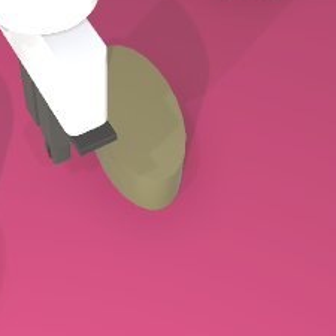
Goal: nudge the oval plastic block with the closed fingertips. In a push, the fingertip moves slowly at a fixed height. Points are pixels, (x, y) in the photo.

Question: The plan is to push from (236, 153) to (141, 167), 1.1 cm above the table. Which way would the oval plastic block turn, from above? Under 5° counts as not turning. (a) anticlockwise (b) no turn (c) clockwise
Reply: c
